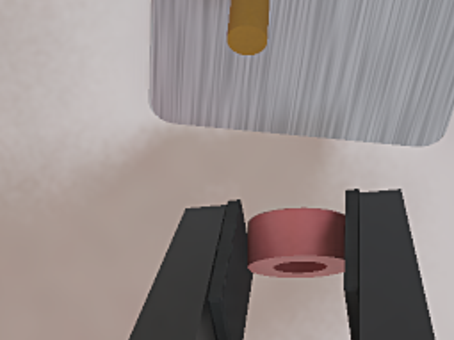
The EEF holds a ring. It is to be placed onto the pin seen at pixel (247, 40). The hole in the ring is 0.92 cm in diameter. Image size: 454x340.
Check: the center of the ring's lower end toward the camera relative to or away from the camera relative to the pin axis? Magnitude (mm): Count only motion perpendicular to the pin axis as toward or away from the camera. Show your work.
Leading end at (299, 221), pin at (247, 40)
Gap along the axis ≈ 5.9 mm
Pushed straight on, it lands at (300, 194)
Its miss has a component of 149.8 px away from the camera
Scale that way ≈ 4.15 px/mm
Offset = 149.8 / 4.15 = 36.1 mm
=> Away, 36.1 mm

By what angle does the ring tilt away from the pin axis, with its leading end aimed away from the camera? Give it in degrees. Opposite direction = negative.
-23

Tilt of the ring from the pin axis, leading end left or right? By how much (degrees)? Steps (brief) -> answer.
Leading end at (299, 221)
10 mm back along its center line: (300, 278)
If it were straight, that would be at (298, 269)
The difference has a component of 3.3 px right
At about 5.96 px/mm, that's 3.3 / 5.96 = 0.6 mm
Its rear end leans asin(0.6 / 10) = 3° that way, so its leading end points left
=> Left, 3 degrees
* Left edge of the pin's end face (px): (226, 39)
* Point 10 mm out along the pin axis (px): (243, 87)
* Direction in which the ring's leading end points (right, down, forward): [-0.03, -0.93, 0.36]
